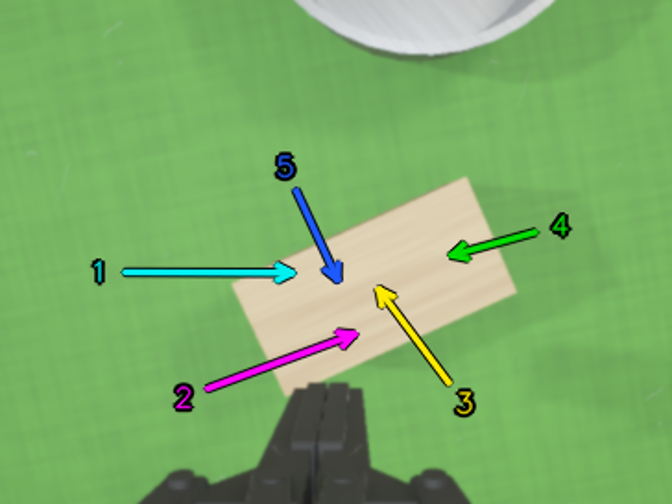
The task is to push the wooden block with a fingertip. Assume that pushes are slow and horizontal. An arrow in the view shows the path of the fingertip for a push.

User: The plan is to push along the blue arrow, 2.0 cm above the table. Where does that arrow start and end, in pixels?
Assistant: From (296, 190) to (337, 279)

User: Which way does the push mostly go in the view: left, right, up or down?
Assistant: down

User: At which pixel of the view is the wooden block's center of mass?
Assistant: (374, 279)

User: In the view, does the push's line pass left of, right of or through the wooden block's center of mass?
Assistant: Left of it

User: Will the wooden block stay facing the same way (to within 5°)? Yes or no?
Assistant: No
